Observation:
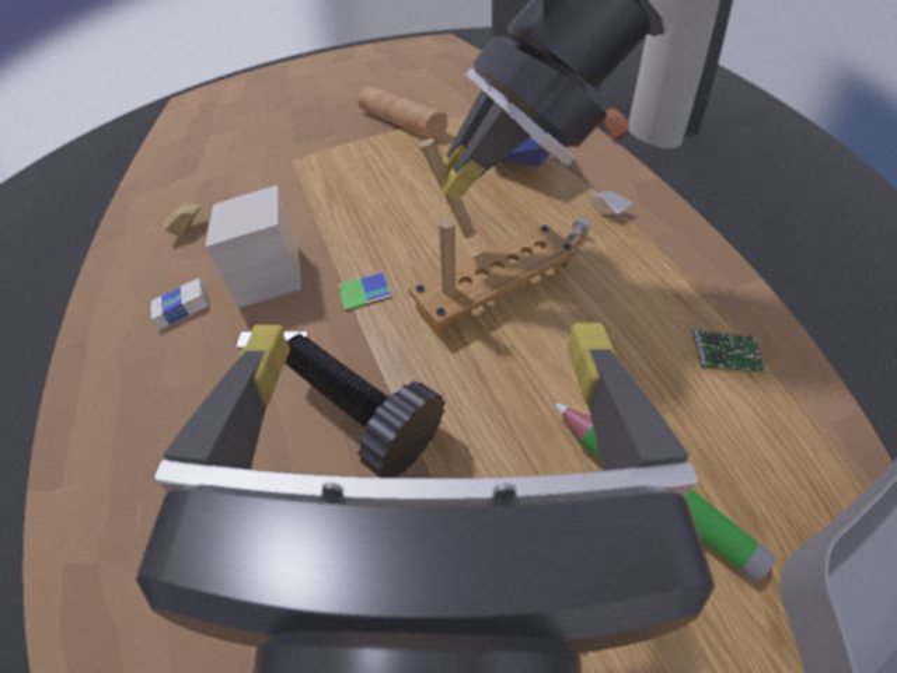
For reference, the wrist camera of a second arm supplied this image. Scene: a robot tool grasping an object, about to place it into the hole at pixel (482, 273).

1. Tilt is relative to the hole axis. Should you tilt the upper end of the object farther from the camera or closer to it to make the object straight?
closer

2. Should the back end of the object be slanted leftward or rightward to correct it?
It should be slanted rightward.

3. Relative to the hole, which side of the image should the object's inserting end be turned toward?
Left

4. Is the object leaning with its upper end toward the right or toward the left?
Its upper end is leaning toward the left.

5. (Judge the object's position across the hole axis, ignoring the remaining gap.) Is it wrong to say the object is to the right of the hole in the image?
Yes

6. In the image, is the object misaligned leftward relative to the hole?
Yes

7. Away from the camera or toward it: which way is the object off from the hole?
away

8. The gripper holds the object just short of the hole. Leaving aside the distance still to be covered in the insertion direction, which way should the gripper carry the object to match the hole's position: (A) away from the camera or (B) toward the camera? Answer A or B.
B
